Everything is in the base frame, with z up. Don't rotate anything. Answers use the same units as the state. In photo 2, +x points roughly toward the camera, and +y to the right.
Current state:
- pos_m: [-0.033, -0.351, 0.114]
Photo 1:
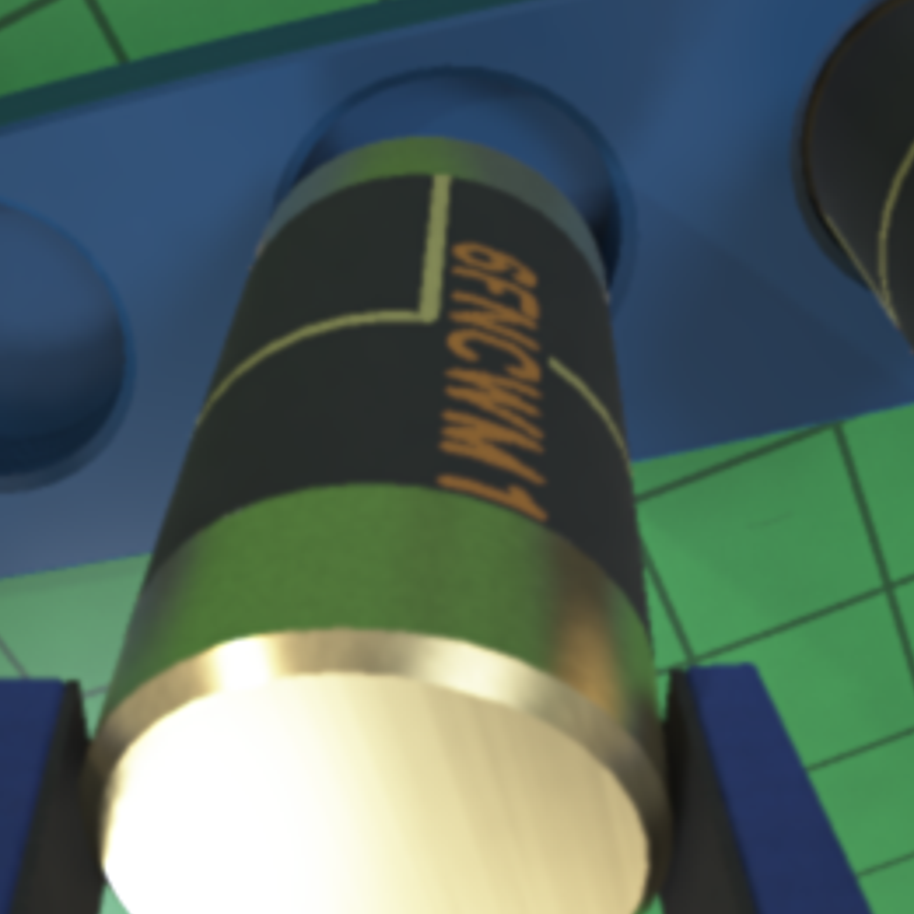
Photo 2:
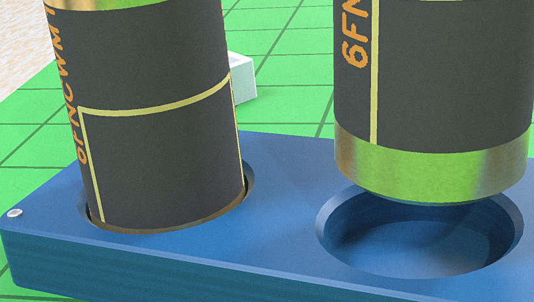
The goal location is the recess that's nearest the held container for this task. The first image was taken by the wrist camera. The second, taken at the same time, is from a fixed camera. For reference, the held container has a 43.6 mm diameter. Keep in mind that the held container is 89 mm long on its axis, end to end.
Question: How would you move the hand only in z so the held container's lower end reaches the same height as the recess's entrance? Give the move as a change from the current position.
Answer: [0.000, 0.000, -0.016]
